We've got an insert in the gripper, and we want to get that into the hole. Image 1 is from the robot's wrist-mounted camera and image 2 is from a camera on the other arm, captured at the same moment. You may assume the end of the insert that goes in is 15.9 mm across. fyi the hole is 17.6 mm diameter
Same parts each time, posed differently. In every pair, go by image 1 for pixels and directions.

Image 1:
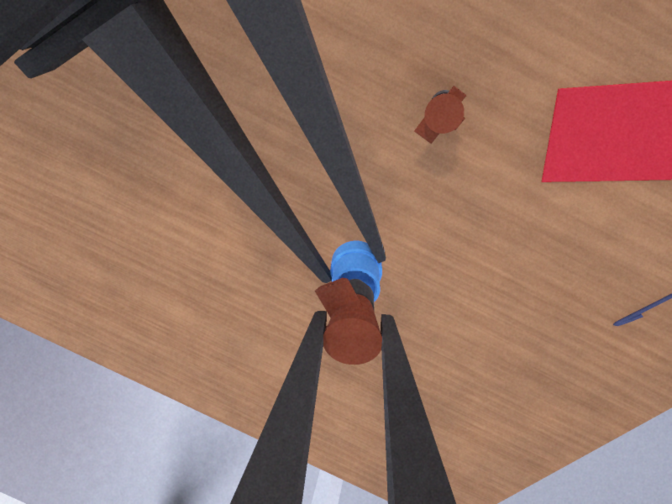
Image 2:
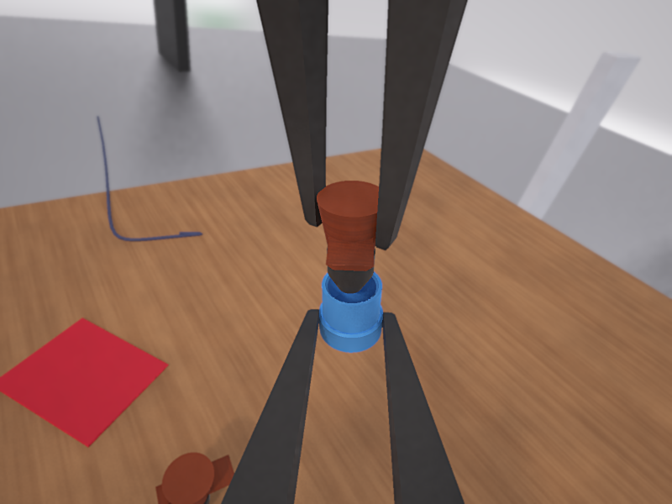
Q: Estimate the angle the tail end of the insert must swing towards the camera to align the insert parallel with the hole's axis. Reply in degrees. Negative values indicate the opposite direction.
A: 0.0

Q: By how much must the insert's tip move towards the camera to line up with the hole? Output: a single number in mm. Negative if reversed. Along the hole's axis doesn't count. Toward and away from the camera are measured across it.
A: -1.7

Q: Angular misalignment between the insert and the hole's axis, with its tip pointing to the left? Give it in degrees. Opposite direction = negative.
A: 0.0
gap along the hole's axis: 0.9 mm

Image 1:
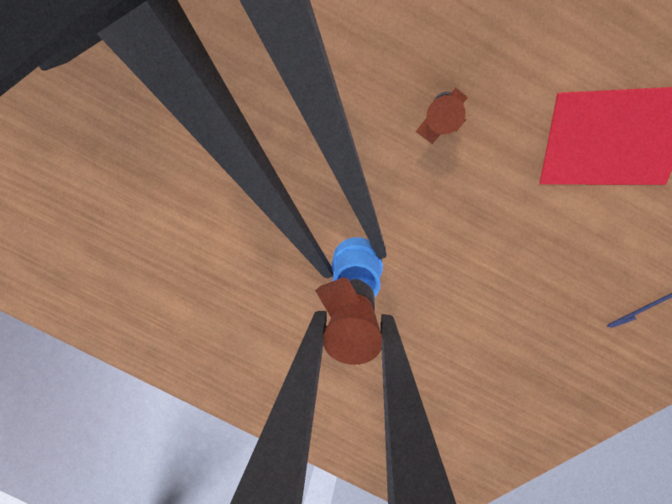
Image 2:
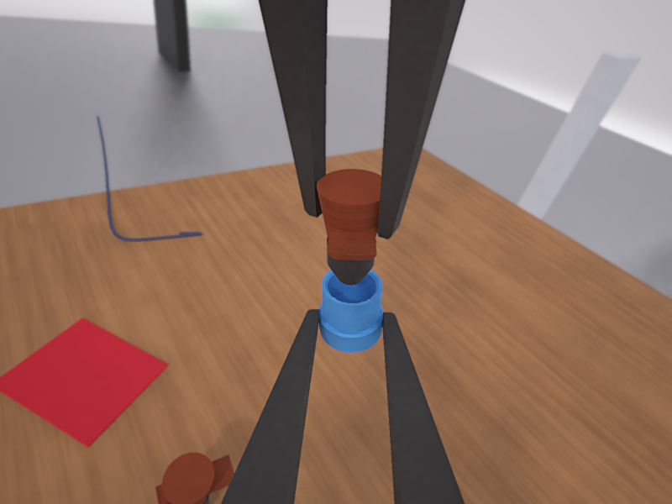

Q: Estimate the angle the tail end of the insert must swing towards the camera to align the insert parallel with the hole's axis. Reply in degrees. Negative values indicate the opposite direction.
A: -0.3

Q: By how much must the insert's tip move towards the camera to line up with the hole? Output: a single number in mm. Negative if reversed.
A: -1.7

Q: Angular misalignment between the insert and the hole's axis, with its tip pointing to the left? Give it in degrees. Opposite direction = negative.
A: -0.5
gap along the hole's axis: 4.9 mm

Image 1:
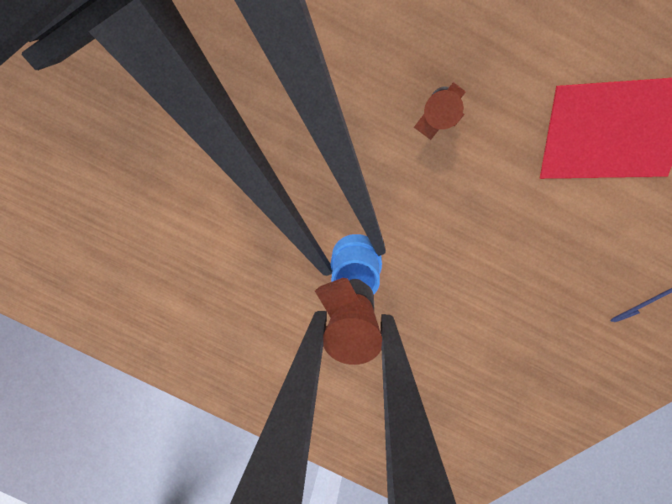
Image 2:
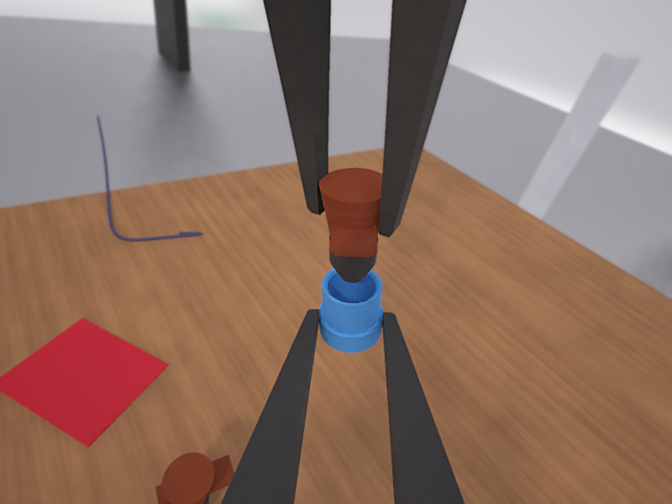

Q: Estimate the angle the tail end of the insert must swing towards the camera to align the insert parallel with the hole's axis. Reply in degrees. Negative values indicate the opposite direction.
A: 0.0

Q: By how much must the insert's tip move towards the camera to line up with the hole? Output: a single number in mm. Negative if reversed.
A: 0.0

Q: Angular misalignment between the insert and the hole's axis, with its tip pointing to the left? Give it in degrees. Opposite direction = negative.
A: 0.0
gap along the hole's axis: 4.5 mm
